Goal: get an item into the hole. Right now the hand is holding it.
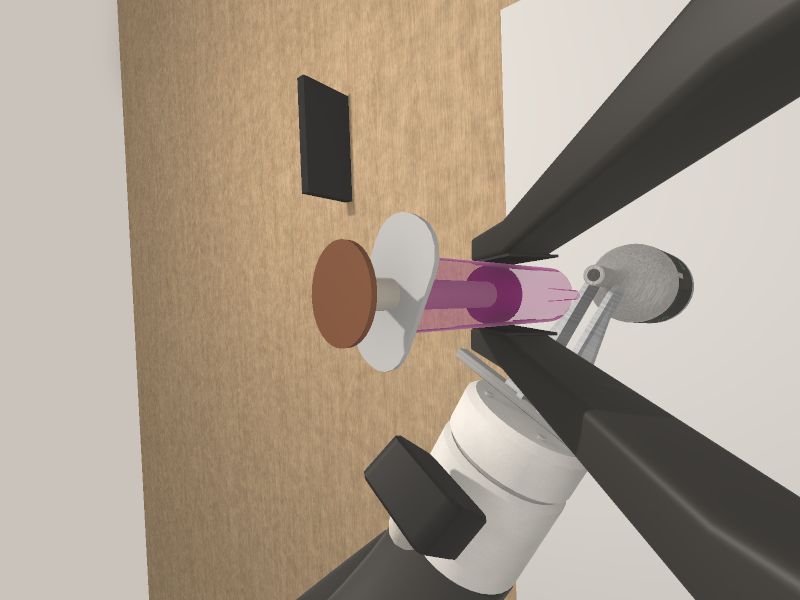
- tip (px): [575, 295]
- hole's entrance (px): [593, 275]
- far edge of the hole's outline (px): [587, 274]
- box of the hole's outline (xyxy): [587, 268, 600, 281]
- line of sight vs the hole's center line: 23°
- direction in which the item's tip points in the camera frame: [0.75, -0.01, 0.66]
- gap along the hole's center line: 18.8 mm
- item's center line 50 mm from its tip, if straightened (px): [507, 286]
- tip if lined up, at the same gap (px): [574, 270]
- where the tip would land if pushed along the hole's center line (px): [594, 297]

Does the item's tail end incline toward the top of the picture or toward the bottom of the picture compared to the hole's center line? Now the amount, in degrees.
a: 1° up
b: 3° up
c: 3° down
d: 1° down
c

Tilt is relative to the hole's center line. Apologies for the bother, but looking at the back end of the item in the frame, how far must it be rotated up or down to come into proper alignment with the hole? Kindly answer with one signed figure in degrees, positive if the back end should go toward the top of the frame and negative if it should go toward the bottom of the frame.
+3°

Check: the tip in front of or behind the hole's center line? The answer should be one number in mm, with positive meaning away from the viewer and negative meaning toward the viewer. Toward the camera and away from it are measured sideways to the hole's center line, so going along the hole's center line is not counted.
-2.4

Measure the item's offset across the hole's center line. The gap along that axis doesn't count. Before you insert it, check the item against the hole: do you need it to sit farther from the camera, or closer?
Farther
